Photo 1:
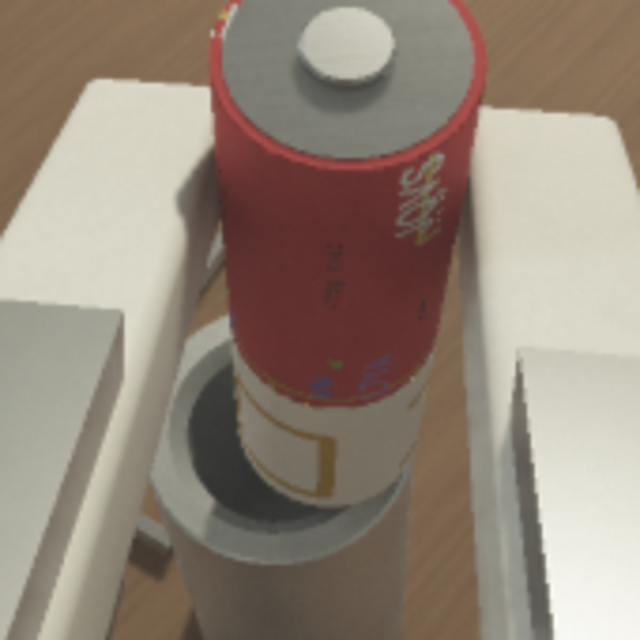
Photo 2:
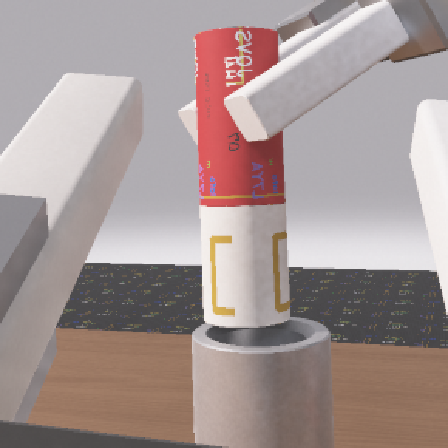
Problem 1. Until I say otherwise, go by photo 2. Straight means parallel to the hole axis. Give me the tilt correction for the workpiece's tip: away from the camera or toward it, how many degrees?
Away from the camera, 3°
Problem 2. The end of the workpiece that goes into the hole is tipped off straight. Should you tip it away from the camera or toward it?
away
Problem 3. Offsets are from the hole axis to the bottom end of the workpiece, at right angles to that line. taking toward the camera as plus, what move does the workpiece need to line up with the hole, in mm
+5 mm
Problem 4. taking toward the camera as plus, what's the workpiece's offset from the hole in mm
-5 mm
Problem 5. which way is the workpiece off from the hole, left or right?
left
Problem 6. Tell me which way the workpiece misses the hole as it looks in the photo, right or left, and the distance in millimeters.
Left, 3 millimeters
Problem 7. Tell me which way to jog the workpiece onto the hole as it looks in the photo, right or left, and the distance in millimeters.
Right, 3 millimeters
